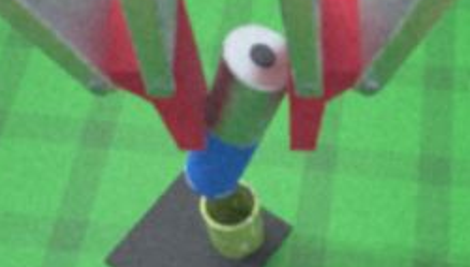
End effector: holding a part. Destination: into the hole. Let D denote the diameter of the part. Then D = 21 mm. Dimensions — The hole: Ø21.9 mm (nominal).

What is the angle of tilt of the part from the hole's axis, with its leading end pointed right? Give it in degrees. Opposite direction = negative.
-18

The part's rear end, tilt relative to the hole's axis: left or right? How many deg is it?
Right, 18°

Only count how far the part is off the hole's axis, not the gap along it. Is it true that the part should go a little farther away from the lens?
No

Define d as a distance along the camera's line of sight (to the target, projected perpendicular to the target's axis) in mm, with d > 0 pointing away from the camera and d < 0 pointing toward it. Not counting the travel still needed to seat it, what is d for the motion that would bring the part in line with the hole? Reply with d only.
-1.5

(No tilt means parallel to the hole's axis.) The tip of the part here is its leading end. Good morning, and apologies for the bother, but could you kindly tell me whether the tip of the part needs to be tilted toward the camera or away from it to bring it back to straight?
Toward
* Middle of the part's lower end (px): (211, 174)
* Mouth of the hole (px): (229, 203)
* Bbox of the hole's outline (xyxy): [204, 181, 255, 226]
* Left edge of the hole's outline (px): (204, 209)
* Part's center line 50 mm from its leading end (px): (243, 99)
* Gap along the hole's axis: 23.3 mm
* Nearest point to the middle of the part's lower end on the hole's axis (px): (222, 175)
